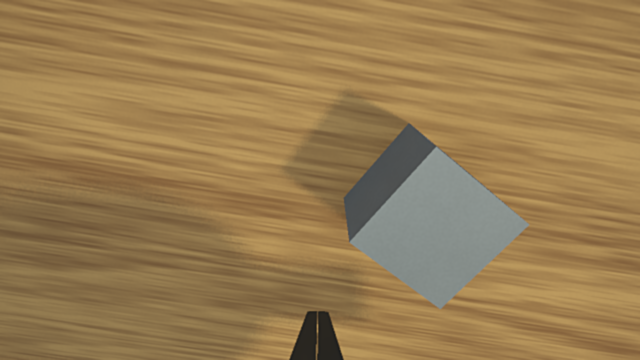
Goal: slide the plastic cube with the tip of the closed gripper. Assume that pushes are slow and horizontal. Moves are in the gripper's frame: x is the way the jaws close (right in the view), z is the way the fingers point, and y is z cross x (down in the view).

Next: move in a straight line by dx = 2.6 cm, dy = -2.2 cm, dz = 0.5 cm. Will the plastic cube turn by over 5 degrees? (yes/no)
yes

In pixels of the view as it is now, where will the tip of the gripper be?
(416, 247)

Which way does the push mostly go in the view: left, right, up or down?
right

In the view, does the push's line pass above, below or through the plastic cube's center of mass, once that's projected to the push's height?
Below it
